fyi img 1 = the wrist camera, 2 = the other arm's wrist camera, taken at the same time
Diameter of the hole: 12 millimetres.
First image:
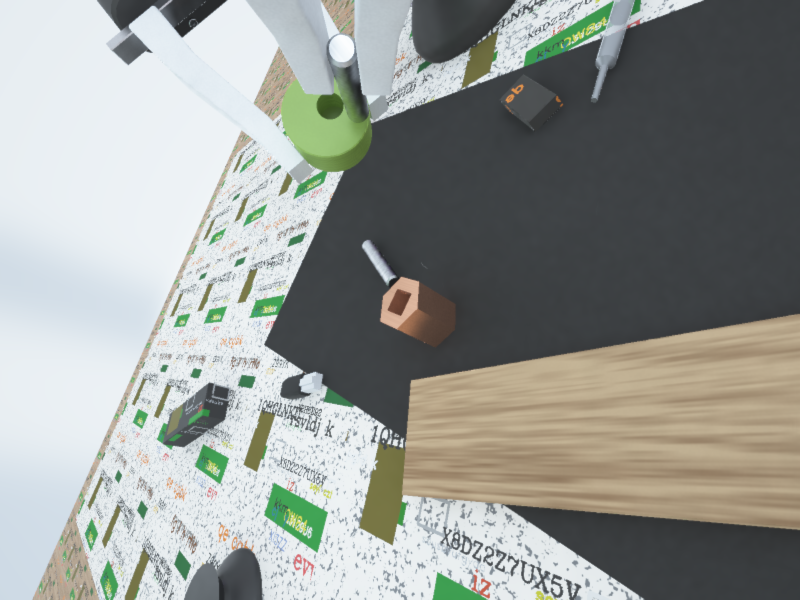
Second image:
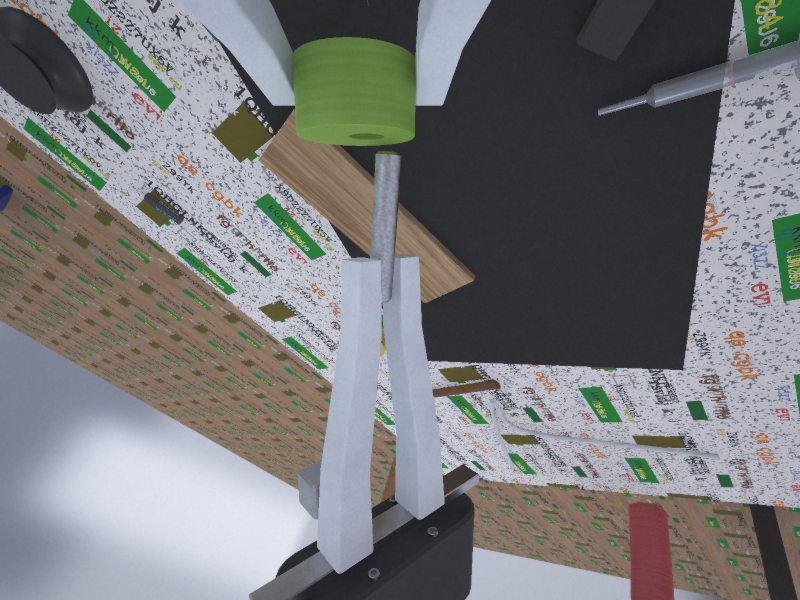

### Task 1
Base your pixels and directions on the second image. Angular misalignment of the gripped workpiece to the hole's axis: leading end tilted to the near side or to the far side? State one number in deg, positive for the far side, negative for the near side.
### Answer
-4.8
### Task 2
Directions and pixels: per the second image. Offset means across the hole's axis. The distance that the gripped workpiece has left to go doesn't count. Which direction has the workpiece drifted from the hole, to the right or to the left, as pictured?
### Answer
It has drifted to the right.
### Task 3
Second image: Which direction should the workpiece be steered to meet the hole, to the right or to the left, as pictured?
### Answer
It should be steered to the left.
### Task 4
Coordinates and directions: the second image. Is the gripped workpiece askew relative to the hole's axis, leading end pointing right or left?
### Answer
right
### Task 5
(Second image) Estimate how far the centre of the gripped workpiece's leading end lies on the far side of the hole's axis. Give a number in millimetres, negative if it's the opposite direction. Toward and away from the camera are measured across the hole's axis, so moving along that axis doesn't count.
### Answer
10.9
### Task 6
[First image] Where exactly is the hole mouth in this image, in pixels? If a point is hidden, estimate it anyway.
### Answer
[329, 105]
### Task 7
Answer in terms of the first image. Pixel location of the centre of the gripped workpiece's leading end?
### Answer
[358, 112]
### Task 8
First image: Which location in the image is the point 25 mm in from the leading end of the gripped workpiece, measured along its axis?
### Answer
[352, 90]
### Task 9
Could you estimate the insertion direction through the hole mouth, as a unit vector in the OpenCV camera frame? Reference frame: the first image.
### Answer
[-0.03, -0.03, 1.00]
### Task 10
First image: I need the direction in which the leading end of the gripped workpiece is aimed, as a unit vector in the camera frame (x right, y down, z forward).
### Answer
[-0.02, -0.14, 0.99]
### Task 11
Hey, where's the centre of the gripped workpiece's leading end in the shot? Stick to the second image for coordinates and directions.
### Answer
[389, 151]
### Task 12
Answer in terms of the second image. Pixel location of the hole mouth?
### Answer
[366, 136]
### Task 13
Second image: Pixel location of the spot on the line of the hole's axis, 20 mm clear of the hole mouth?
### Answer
[367, 198]
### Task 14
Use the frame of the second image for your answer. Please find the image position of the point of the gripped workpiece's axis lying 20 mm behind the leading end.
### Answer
[385, 208]
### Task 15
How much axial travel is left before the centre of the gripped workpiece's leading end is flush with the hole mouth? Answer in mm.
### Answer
3.3 mm
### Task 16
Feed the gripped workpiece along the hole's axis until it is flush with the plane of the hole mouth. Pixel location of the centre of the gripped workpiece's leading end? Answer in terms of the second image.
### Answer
[389, 142]
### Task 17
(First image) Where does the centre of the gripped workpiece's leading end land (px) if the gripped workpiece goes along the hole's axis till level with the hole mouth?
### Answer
[358, 115]
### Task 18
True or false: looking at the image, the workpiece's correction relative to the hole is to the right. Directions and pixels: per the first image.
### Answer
False
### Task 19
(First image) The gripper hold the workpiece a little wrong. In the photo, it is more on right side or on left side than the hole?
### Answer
Right side
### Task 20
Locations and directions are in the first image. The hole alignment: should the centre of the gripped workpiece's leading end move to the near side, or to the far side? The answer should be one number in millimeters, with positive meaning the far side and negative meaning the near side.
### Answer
7.1
